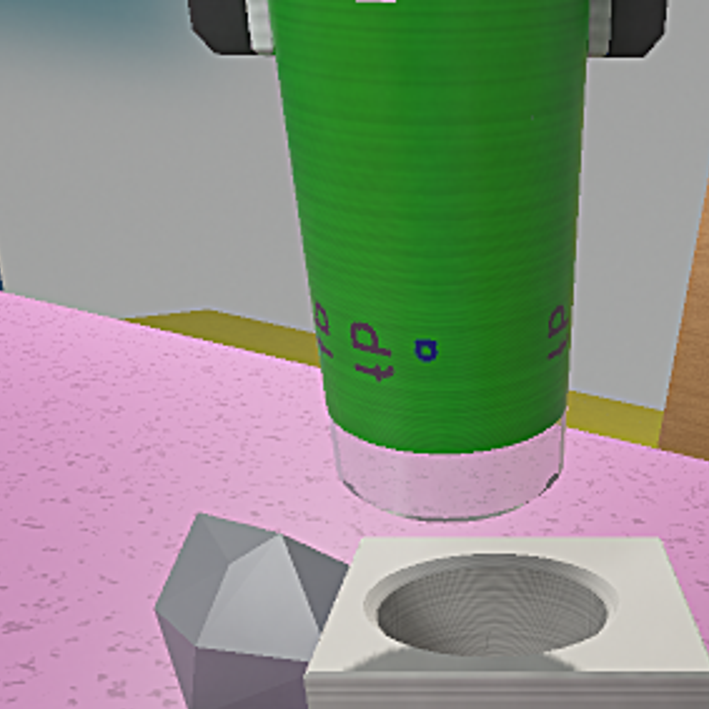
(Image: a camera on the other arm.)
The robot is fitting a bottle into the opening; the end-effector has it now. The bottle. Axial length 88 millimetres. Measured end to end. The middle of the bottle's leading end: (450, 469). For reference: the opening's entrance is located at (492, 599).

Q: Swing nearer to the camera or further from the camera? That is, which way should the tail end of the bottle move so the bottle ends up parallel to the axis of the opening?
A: Further
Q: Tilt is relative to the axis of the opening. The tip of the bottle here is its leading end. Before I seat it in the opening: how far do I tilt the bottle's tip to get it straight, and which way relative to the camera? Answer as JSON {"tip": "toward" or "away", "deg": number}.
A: {"tip": "toward", "deg": 13}
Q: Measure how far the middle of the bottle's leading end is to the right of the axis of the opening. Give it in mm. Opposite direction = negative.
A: -6.1
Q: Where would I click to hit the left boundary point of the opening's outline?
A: (375, 601)
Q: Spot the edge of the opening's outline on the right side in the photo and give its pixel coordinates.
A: (606, 597)
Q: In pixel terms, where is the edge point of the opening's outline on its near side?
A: (495, 650)
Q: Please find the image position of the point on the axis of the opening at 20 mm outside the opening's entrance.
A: (490, 477)
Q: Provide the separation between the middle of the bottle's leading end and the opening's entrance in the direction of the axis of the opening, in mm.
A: 21.4 mm
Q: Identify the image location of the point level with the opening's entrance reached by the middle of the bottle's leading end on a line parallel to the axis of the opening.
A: (455, 599)
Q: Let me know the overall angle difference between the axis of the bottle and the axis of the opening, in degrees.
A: 13 deg
